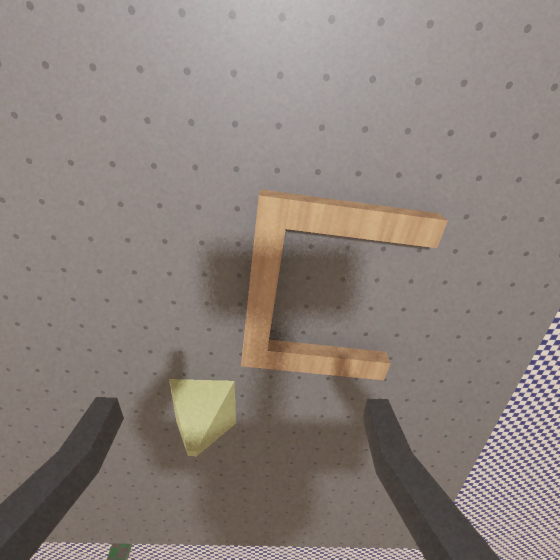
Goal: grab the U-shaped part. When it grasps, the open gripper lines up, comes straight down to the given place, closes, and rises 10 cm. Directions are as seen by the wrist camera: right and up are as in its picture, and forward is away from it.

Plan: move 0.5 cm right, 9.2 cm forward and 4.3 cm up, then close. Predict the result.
It's held firmly, and lifts cleanly.

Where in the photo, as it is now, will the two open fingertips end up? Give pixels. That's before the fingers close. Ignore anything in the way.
[195, 288] and [337, 289]

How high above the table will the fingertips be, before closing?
0.5 cm

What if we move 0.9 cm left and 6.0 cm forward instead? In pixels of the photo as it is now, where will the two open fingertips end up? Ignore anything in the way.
[155, 367] and [322, 368]

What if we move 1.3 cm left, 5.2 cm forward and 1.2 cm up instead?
[142, 348] and [316, 349]

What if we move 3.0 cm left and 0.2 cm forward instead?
[45, 406] and [285, 407]

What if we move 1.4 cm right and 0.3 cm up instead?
[158, 399] and [402, 401]
